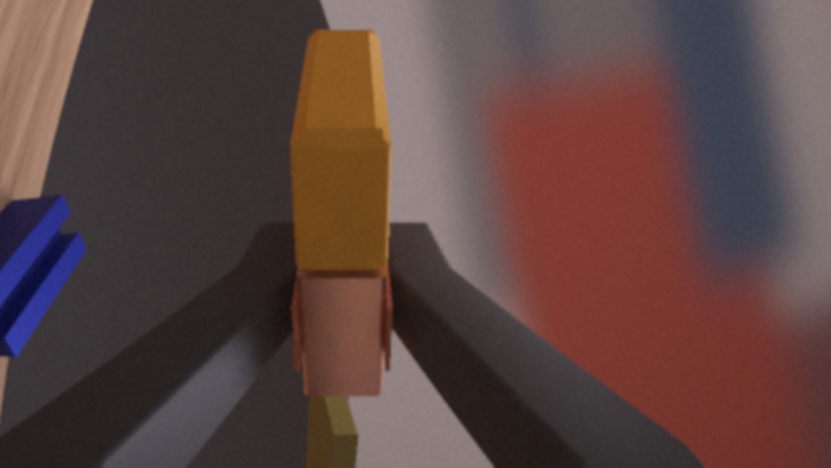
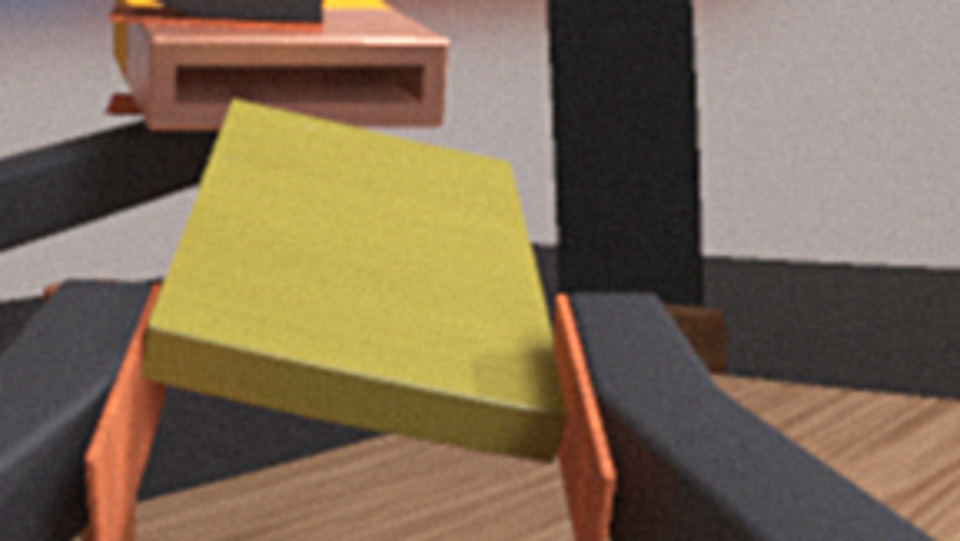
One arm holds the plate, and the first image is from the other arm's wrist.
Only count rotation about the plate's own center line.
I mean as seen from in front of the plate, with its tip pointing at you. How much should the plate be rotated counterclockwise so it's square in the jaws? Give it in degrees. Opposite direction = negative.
-12
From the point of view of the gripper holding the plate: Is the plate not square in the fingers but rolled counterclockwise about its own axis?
No
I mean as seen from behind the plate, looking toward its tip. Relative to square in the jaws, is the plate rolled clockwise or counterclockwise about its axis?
Clockwise
